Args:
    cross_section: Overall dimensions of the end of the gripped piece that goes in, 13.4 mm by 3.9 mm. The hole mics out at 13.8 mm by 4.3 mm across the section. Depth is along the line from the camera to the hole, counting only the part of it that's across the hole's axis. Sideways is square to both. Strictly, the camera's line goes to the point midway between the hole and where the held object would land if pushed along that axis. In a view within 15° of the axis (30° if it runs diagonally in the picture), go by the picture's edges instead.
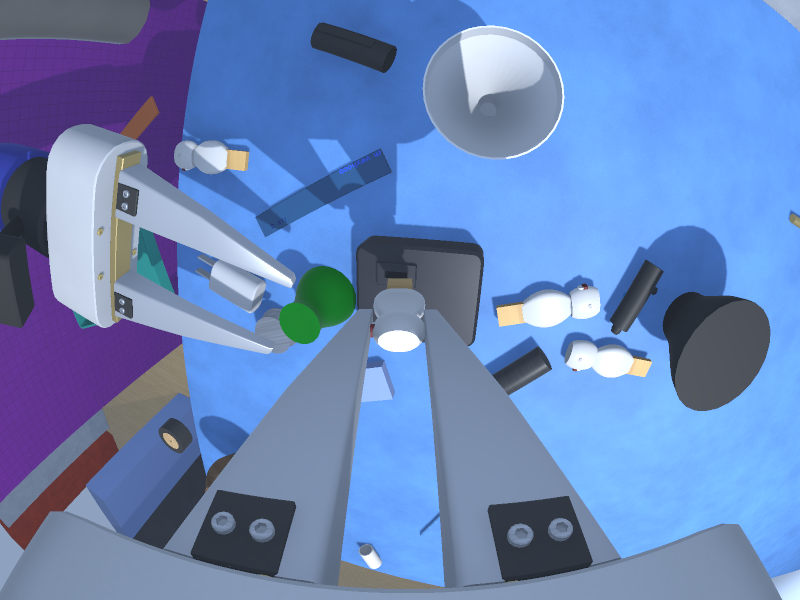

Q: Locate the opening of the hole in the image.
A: (396, 275)

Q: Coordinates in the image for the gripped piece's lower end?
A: (399, 281)

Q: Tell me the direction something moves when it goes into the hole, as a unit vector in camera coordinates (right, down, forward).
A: [0.20, -0.38, 0.90]

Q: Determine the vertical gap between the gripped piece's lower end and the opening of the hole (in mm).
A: 9

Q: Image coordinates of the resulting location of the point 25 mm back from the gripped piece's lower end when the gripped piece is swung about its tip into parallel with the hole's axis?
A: (390, 298)

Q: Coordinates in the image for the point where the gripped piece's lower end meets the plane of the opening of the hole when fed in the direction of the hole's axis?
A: (403, 276)

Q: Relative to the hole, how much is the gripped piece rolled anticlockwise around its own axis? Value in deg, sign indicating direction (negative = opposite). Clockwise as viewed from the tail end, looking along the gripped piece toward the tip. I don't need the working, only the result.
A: 1

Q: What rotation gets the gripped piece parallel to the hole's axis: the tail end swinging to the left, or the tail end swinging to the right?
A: Left
